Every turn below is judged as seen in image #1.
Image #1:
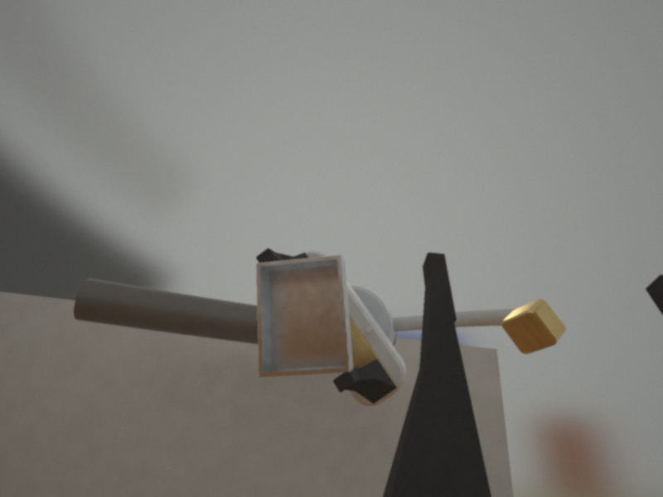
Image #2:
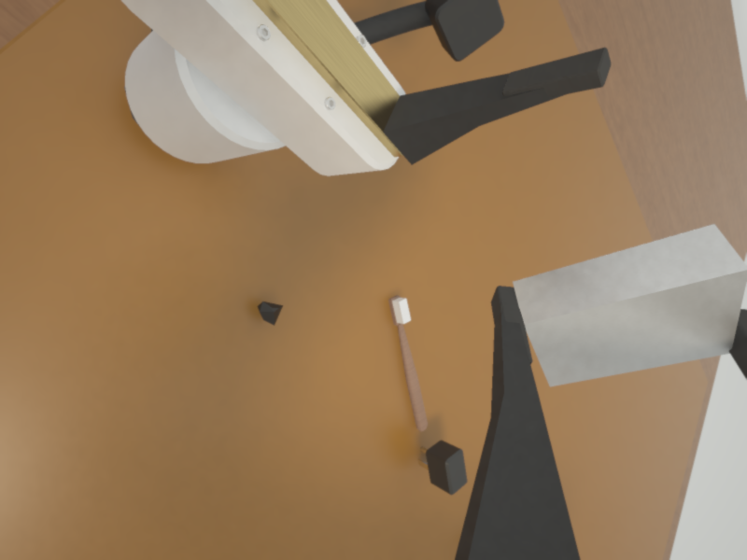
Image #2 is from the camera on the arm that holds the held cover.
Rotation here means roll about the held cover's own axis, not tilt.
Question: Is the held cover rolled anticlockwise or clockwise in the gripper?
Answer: Clockwise
